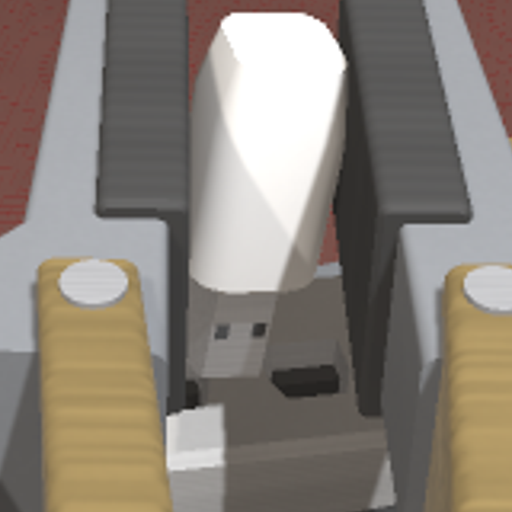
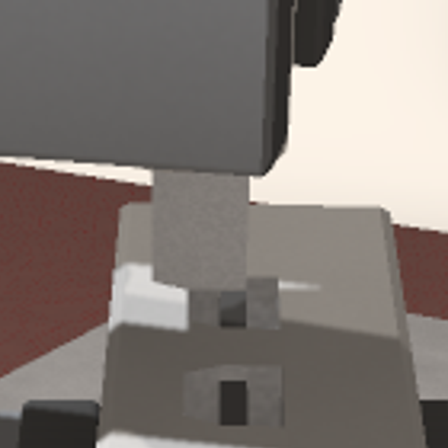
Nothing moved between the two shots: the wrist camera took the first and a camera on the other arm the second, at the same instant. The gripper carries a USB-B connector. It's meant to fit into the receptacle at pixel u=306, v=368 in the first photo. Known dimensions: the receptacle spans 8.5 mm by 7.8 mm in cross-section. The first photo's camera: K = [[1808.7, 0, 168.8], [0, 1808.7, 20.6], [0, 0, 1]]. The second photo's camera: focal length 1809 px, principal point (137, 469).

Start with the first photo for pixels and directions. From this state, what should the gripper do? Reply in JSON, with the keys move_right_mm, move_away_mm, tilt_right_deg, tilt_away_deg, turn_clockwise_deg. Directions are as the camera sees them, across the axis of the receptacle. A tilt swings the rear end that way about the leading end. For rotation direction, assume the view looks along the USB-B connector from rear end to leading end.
{"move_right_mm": 8.4, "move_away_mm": 6.1, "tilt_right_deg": -5, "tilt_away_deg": -2, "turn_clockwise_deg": 2}

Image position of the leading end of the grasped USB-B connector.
(220, 352)

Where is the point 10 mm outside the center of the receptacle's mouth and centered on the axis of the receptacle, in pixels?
(317, 289)

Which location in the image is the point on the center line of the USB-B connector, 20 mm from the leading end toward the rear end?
(255, 179)

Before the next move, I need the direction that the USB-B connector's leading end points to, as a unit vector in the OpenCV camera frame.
[-0.14, 0.86, 0.49]

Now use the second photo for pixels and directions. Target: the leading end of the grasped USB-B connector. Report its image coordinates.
(198, 263)

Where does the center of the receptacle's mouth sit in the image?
(233, 394)

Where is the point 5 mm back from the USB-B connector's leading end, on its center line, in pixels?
(199, 211)

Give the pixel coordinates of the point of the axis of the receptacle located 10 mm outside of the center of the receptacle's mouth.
(237, 283)

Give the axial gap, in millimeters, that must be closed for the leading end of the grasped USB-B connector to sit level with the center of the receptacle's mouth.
6.0 mm

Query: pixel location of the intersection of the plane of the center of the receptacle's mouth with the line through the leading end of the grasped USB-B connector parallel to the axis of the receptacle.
(196, 327)

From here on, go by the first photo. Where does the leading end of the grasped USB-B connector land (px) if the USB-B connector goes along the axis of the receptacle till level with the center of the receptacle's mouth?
(215, 400)
